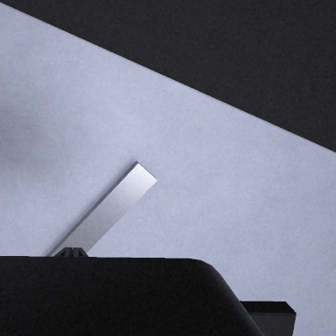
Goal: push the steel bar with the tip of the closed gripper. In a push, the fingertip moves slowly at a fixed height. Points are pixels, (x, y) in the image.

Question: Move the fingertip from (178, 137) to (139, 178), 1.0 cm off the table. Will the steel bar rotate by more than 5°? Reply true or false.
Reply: false
